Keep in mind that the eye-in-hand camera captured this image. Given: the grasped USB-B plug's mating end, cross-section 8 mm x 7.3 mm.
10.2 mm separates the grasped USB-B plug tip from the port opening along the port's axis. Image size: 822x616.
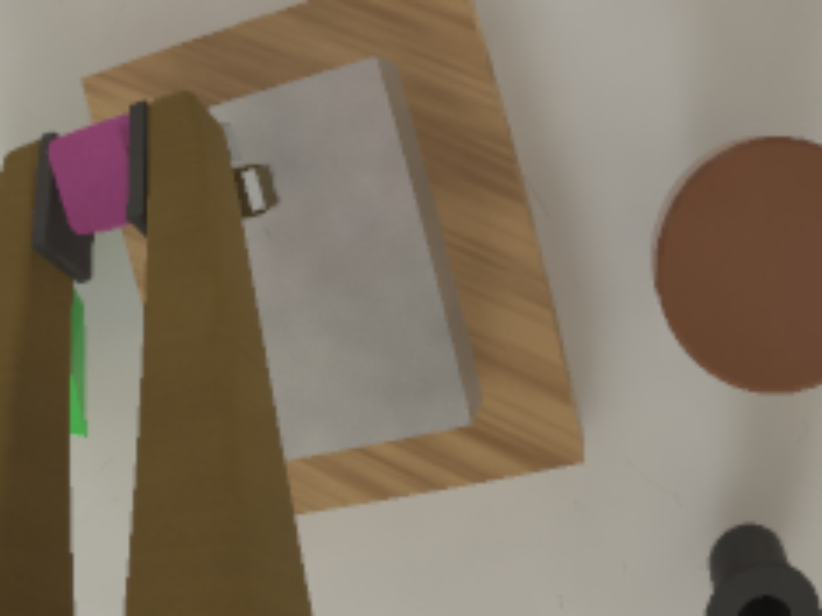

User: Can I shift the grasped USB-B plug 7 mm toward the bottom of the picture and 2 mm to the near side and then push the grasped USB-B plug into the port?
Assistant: Not yet. Swing the grasped USB-B plug's tail end 4° toward the top of the picture, pivoting on its tip. Then make that move, and slide it straight in.
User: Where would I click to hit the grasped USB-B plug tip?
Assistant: x=214, y=147
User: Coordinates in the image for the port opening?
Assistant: x=252, y=190
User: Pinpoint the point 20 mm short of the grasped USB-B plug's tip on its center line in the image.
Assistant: x=168, y=159
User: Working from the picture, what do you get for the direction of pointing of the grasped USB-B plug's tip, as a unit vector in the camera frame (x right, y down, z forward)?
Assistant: [0.32, -0.20, 0.92]
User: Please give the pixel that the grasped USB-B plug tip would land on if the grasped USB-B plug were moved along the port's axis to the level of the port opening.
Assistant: x=237, y=146
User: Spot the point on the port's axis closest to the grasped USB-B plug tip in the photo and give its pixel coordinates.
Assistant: x=230, y=194
